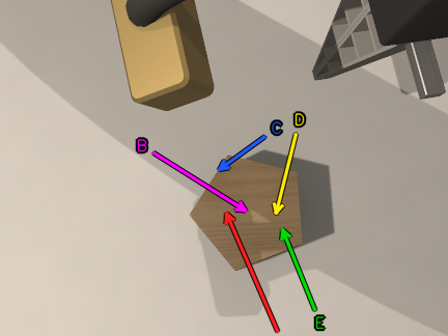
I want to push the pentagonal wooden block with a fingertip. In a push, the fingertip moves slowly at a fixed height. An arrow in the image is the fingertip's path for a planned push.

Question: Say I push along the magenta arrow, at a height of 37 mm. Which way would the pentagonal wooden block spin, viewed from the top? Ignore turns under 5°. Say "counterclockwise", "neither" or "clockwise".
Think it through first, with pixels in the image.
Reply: The push goes from (153, 153) to (245, 210).
In the image, it goes mostly right.
The center of mass is at (251, 213).
The push's line passes through the center of mass.
Pushing right, through the center of mass, slides it with almost no turn.
Answer: neither
